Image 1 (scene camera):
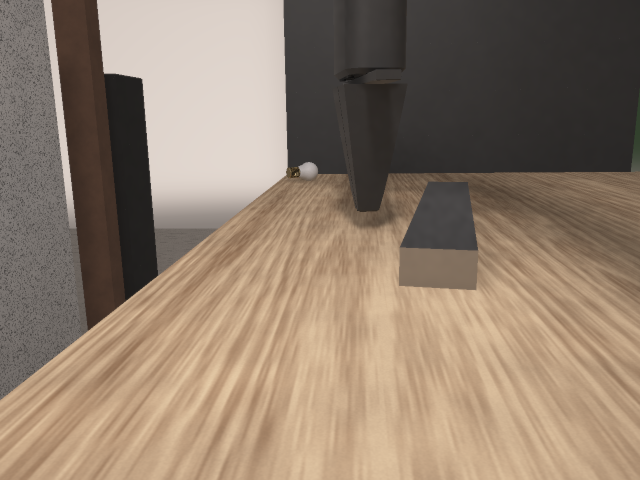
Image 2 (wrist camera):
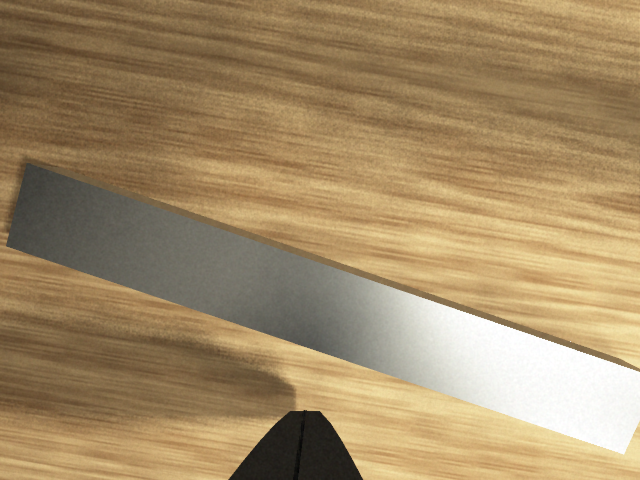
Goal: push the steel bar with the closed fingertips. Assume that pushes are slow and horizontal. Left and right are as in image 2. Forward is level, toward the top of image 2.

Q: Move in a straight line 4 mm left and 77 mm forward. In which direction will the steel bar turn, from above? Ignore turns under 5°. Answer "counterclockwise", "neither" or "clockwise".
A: clockwise
